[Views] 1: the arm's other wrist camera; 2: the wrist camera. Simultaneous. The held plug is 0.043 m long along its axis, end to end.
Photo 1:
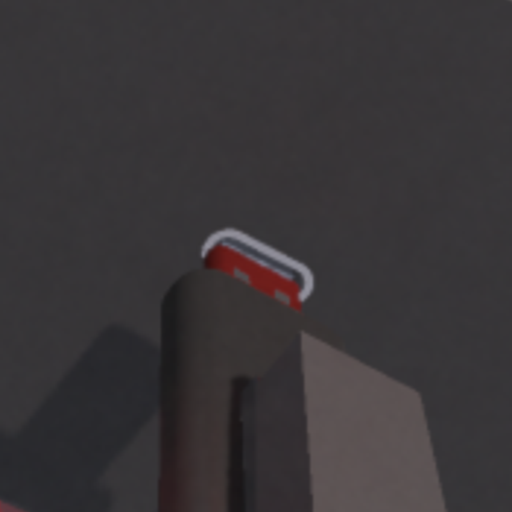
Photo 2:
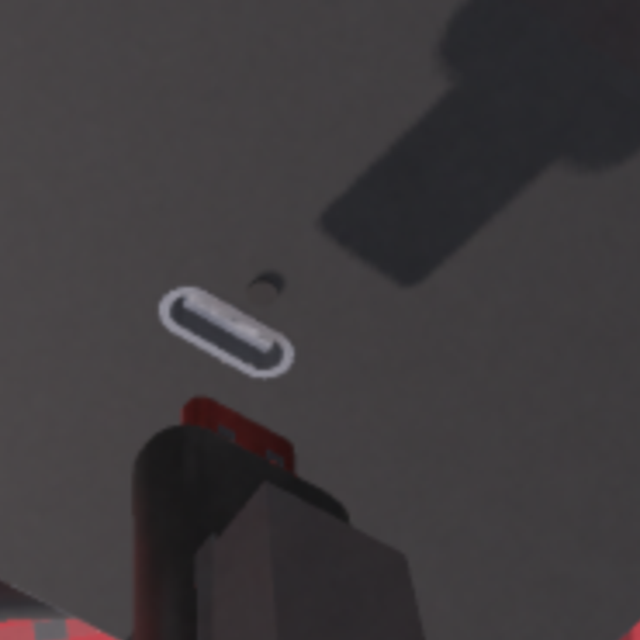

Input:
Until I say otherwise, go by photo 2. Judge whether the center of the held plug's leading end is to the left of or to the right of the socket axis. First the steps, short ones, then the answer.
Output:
Tip at [238, 429], socket at [226, 332]
Gap along the axis ≈ 6.3 mm
Pushed straight in, it lands at [244, 369]
Its miss has a component of 21.8 px right
Scale that way ≈ 15.13 px/mm
Offset = 21.8 / 15.13 = 1.4 mm
Answer: Right
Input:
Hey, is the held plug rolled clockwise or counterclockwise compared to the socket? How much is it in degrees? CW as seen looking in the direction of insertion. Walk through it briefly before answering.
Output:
Across its tip, its midline runs from [185, 401] to [290, 457]
Matched to the socket, that would run from [185, 401] to [290, 457]
So it's rolled about 0°
Answer: 0 degrees
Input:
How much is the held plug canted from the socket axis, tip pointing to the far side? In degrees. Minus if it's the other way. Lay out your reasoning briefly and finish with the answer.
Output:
If it were straight, the held plug would be seen about 39° from end-on
It's seen about 34° from end-on
Its back end leans 39 - 34 = 5° to the near side, so its tip points to the far side
Answer: 5
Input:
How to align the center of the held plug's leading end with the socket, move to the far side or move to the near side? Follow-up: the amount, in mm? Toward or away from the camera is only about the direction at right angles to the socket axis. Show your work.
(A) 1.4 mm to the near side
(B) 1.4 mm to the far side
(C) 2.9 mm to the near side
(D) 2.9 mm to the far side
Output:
Photo 2: tip at [238, 429], socket at [226, 332]
Photo 1: tip at [252, 273], socket at [257, 268]
Let g be the gap along the axis, d the offset away from photo 2's camera, and s the offset to the right in photo 2
s ≈ 1.4 mm
In photo 2 it looks 6.1 mm out along the axis: 0.61 g + 0.79 d - 0.01 s = 6.1
In photo 1 it looks 0.3 mm out along the axis: 0.49 g - 0.83 d - 0.25 s = 0.3
Solving: g = 6.3 mm, d = 2.9 mm
Answer: C
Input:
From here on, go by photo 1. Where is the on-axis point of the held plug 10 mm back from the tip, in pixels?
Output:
[255, 350]
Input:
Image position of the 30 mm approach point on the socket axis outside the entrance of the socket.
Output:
[310, 477]
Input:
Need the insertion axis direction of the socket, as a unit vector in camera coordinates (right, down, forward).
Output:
[-0.07, -0.58, 0.81]
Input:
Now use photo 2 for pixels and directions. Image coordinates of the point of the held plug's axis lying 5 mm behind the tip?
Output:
[240, 474]
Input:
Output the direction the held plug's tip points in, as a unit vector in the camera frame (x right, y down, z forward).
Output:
[0.02, -0.66, 0.75]
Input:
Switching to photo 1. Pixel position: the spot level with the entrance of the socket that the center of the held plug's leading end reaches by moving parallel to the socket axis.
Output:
[242, 235]
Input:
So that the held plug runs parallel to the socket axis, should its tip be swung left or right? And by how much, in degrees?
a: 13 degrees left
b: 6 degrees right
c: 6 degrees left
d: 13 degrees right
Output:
c
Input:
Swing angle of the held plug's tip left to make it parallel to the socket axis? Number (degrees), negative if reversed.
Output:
6
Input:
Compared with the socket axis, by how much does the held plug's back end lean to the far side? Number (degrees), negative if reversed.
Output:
4
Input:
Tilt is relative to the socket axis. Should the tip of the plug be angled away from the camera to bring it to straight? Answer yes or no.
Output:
yes
